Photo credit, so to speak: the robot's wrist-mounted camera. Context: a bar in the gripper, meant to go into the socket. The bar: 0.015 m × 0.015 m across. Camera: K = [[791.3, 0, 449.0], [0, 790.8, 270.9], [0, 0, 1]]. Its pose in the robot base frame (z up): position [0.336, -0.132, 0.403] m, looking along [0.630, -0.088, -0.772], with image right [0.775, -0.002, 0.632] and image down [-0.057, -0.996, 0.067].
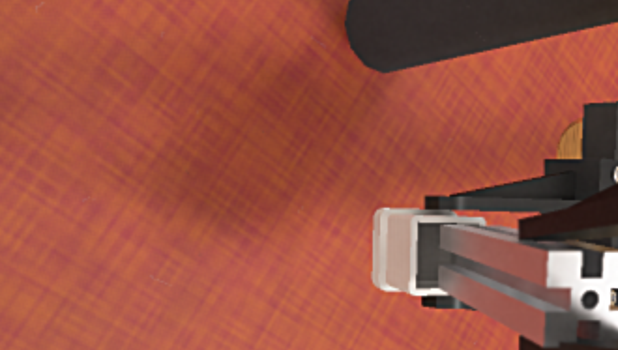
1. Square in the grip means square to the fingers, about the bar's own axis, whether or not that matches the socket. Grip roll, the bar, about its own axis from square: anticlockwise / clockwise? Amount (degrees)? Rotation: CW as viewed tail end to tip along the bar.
Clockwise, 1°

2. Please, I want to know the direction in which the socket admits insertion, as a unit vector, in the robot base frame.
[0.34, 0.00, -0.94]

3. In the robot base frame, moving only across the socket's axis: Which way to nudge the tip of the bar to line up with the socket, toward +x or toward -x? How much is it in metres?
-x, 0.005 m

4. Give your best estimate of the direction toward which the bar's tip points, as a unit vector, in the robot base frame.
[0.40, 0.04, -0.91]

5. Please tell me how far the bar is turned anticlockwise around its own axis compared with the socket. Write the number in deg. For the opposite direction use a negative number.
0

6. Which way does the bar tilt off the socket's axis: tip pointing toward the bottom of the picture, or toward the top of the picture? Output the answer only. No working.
Up

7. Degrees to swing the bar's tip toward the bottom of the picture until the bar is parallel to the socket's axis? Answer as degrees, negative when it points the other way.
+3

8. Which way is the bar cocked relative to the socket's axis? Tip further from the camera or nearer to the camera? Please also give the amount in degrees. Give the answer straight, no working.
Further, 4°

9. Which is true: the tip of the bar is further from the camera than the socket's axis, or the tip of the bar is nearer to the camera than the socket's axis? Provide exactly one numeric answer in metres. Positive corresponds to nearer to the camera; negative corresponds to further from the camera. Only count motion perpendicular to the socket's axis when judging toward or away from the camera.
-0.005

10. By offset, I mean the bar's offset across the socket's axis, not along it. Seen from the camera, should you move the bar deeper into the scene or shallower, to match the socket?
Shallower

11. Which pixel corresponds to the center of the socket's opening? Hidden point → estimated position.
(448, 255)

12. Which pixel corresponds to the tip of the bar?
(469, 256)

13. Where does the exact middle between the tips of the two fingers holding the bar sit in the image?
(537, 287)

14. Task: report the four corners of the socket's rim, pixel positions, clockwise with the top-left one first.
(417, 222), (479, 223), (477, 288), (415, 288)

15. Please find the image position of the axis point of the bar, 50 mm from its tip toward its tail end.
(553, 286)

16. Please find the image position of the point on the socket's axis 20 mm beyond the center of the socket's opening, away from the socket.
(479, 261)

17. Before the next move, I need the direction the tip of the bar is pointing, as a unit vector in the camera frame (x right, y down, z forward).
[-0.27, -0.12, 0.96]

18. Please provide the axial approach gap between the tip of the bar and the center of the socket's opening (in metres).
0.002 m

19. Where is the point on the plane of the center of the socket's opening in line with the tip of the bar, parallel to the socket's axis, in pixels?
(467, 256)
